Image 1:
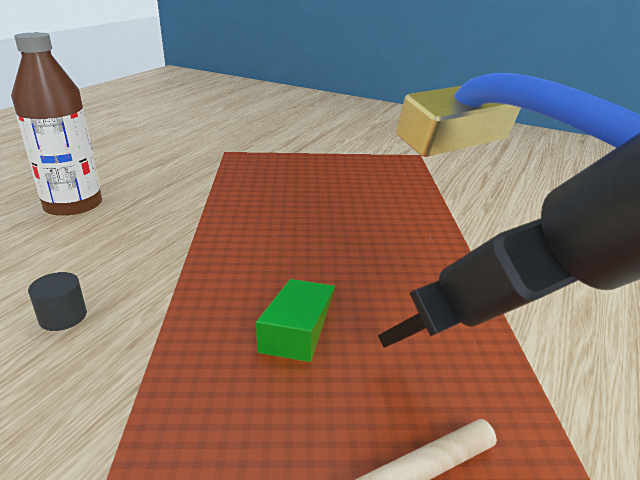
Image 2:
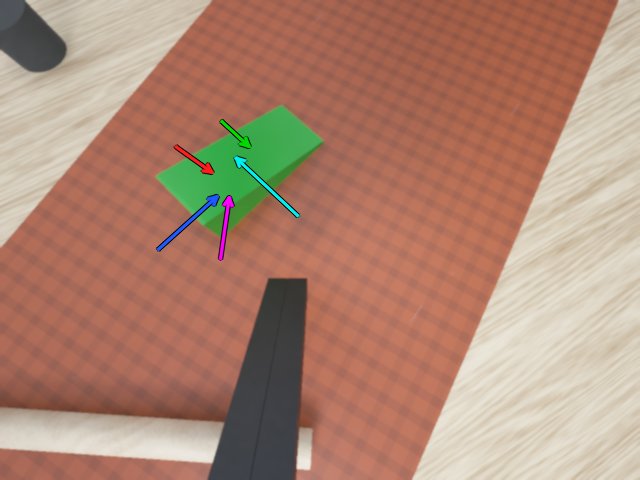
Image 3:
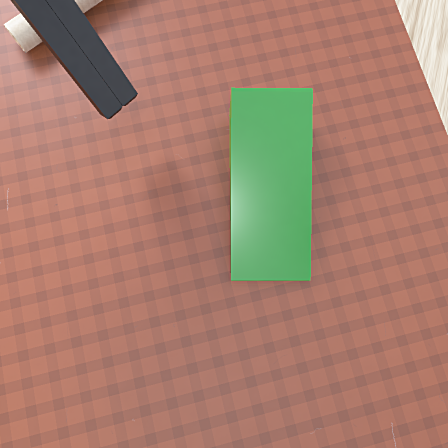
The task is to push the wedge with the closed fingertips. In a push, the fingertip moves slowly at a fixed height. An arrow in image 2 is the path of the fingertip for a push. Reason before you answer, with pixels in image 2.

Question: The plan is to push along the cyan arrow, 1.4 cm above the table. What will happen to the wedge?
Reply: Center of mass: (235, 174)
Path: (297, 215) to (236, 158)
Looking along the push, its line passes 0.7 cm right of the center of mass.
Pushing on the right turns it counterclockwise.
Answer: It slides, and turns counterclockwise by about 20° (seen from above).
